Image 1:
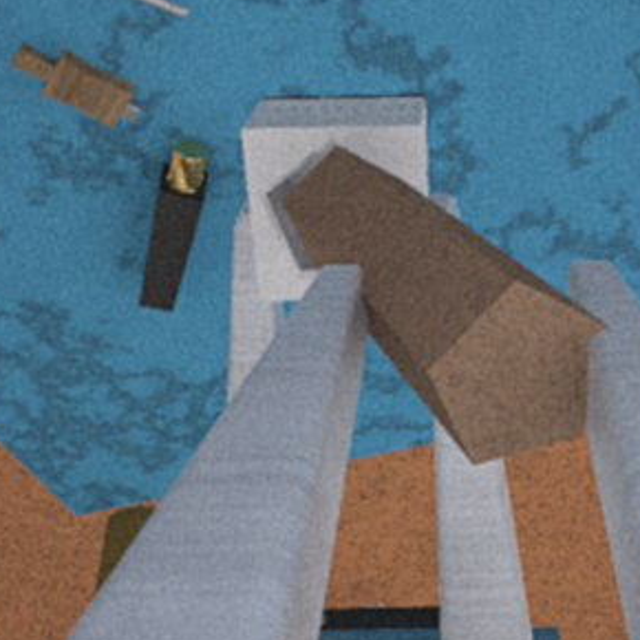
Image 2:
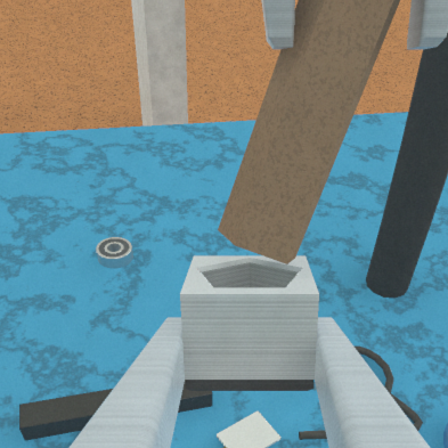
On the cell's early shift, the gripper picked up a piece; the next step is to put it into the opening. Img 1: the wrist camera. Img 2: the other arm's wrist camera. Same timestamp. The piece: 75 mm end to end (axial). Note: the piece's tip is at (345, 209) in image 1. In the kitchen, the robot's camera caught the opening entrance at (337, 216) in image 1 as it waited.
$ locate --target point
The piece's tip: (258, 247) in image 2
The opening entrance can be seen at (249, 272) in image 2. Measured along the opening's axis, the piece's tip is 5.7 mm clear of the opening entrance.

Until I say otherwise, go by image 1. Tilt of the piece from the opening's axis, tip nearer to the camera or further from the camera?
Further

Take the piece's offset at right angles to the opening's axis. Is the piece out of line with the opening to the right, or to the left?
right

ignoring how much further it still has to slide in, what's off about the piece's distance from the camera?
it's too close

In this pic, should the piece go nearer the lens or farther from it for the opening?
Farther

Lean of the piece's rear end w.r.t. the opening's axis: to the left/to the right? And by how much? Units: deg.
Right, 18 degrees

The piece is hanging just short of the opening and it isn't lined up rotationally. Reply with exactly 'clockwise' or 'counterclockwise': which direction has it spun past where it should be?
counterclockwise

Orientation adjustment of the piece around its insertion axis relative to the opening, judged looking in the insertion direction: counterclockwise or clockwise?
clockwise

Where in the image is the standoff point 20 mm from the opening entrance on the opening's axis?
(324, 258)

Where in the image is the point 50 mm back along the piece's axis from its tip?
(444, 303)

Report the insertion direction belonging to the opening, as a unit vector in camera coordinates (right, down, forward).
[0.00, -0.41, 0.91]

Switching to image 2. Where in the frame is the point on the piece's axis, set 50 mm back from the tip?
(339, 33)

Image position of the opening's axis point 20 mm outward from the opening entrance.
(249, 189)

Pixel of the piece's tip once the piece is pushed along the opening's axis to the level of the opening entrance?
(257, 269)

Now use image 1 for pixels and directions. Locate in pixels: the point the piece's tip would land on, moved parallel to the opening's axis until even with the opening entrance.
(348, 198)

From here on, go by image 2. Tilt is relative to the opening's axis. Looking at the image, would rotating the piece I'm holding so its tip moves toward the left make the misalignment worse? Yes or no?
Yes

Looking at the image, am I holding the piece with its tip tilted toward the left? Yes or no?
Yes
